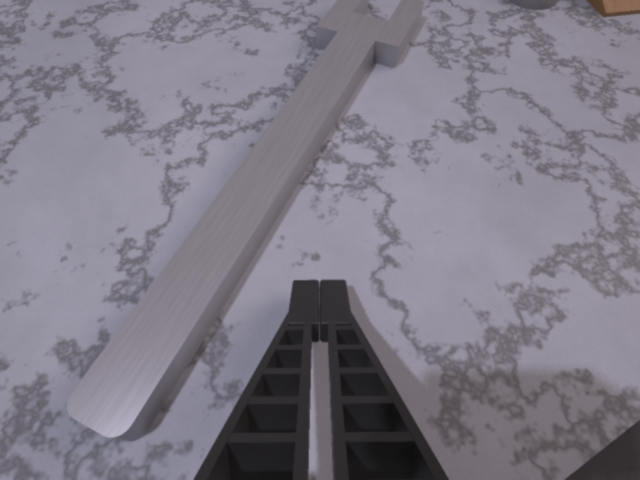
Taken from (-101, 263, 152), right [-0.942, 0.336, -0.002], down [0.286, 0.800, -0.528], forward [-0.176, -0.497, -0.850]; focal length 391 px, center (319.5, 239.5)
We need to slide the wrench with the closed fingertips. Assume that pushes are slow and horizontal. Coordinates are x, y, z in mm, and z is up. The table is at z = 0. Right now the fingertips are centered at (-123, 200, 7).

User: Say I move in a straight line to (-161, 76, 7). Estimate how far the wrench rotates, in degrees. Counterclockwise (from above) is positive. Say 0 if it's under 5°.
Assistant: 0
